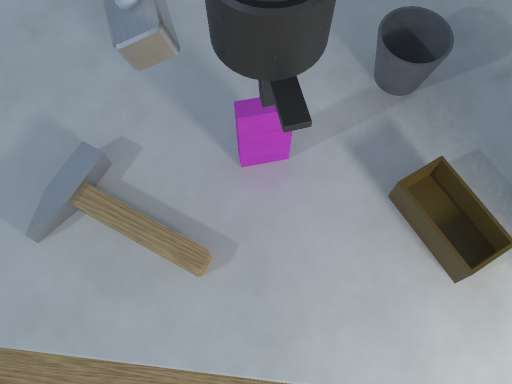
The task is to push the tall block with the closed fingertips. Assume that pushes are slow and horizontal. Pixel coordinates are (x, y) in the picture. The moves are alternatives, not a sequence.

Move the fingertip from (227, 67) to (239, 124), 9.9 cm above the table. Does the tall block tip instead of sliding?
Yes

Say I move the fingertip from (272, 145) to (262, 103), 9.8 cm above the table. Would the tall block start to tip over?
Yes
